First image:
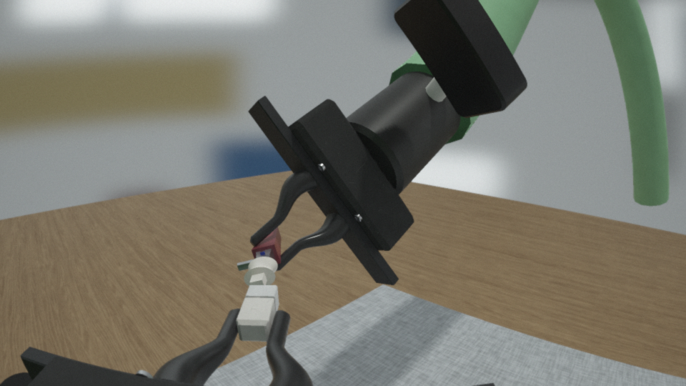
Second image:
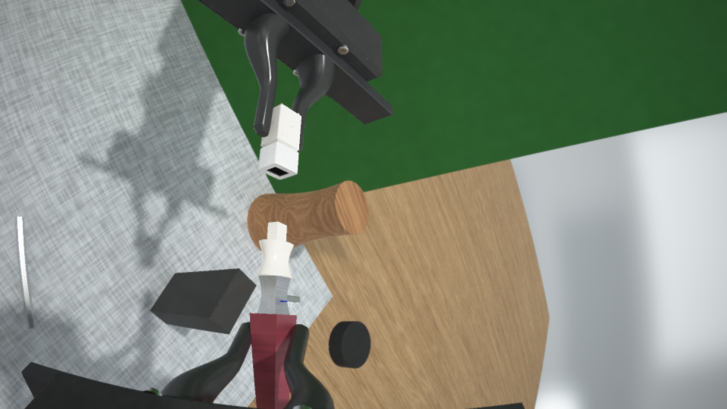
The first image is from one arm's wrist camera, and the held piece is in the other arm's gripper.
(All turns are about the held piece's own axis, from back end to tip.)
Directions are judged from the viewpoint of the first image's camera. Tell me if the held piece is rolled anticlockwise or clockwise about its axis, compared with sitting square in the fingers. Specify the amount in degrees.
21 deg clockwise
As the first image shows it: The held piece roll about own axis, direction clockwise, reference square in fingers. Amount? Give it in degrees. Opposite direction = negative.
+21
